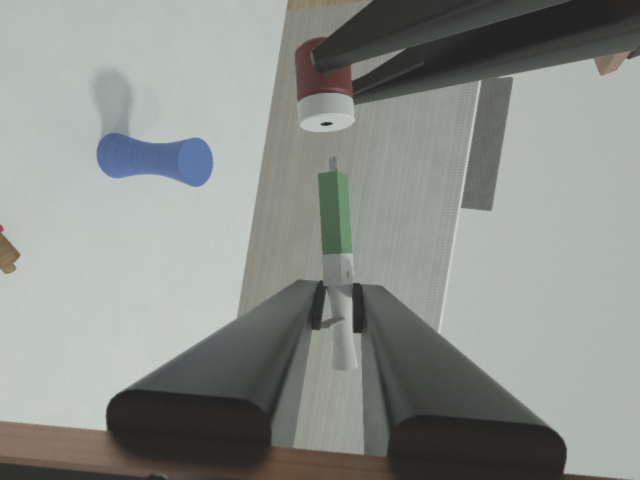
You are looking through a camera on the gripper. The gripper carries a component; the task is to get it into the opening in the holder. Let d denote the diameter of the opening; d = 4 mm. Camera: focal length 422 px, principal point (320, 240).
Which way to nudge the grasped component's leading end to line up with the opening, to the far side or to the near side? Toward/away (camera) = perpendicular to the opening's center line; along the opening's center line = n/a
near side
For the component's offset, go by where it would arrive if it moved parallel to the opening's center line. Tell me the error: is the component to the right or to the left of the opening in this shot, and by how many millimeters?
To the right, 1 millimeter
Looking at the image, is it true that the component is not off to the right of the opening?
No
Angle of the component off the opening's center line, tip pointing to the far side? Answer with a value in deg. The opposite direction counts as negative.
0
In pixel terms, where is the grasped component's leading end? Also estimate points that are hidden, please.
(332, 157)
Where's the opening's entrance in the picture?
(326, 123)
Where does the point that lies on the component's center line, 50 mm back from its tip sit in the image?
(341, 316)
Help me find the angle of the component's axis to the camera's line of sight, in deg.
77°
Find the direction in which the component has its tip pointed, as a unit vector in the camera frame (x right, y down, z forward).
[-0.06, -1.00, 0.04]
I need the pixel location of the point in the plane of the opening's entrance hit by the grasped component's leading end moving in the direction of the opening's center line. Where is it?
(330, 125)
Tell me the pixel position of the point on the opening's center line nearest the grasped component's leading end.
(328, 156)
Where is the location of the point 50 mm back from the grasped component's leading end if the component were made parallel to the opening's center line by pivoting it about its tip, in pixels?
(341, 316)
